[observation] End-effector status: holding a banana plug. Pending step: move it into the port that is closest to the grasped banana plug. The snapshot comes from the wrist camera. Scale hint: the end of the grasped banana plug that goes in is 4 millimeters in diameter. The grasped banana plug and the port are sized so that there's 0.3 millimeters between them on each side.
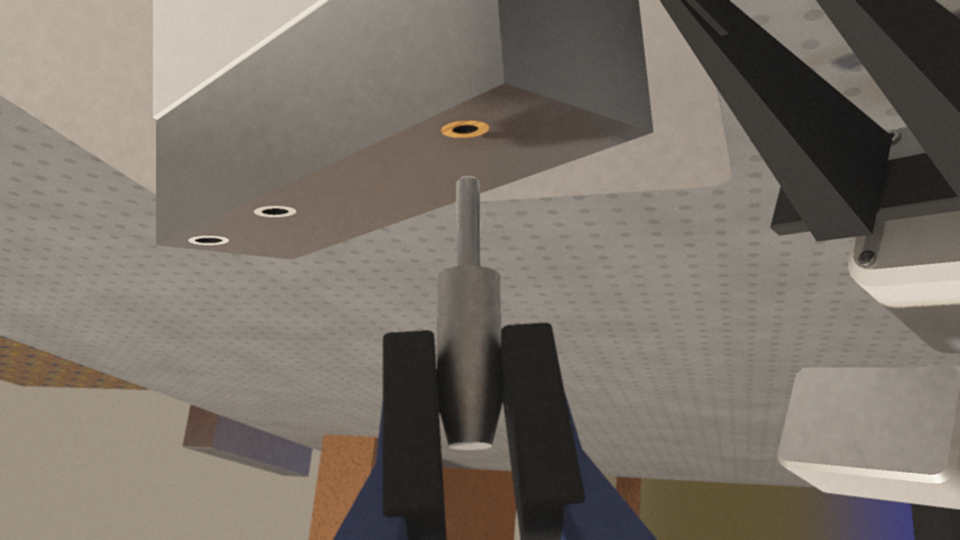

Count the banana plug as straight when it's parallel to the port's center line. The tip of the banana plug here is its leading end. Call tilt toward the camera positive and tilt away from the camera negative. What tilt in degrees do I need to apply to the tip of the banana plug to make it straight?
+10.0°
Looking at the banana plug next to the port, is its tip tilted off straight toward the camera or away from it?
Its tip is tilted off away from the camera.
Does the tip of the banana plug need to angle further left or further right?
Further left
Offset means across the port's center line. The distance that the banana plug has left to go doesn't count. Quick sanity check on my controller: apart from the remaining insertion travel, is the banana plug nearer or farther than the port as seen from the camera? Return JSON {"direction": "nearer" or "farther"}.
{"direction": "farther"}
